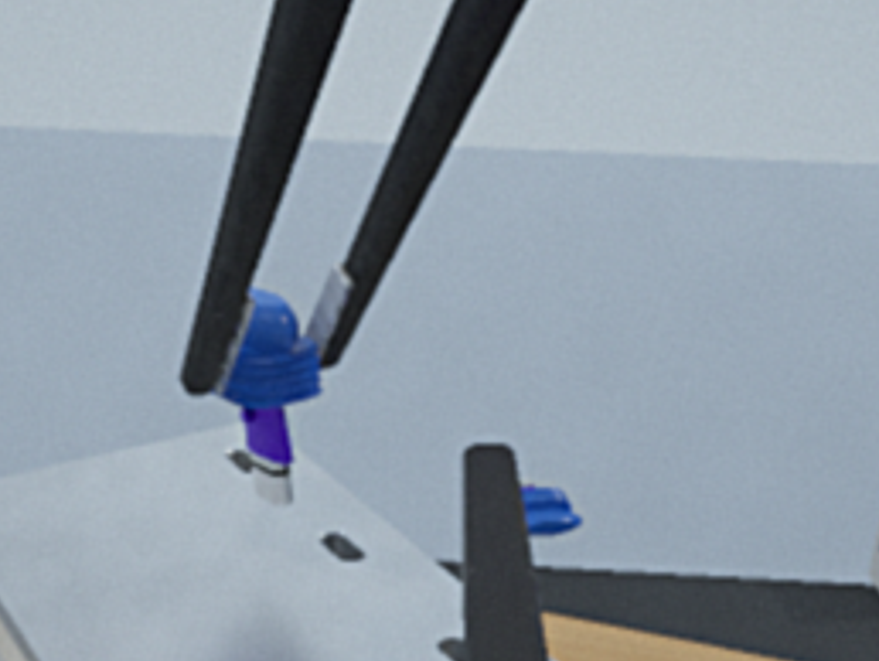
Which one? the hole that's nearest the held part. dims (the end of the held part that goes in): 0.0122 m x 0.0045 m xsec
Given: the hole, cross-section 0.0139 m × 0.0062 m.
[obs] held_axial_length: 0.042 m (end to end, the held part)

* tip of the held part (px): (274, 497)
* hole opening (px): (342, 546)
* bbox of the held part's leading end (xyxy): [256, 489, 292, 506]
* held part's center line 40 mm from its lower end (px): (253, 306)
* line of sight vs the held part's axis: 69.5°
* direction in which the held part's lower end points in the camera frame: [0.06, 0.94, 0.33]
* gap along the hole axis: 16.3 mm
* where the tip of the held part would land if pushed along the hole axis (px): (275, 566)
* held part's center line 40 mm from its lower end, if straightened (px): (270, 314)
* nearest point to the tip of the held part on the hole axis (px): (342, 480)
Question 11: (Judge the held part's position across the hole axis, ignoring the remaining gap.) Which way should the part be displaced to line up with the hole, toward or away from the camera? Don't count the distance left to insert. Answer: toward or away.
away
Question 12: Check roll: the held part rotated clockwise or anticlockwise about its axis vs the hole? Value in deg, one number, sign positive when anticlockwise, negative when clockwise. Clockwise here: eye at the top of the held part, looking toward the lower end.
0.0
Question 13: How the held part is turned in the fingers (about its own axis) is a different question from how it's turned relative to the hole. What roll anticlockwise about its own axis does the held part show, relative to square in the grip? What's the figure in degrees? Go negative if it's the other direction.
0.0
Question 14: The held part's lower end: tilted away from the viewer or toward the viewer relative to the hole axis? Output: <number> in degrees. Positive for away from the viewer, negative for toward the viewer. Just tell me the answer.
-7.6
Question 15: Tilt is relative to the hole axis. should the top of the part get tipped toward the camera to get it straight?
yes
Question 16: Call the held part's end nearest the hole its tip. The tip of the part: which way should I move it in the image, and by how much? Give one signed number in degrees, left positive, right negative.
4.7°
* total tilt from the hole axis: 9.0°
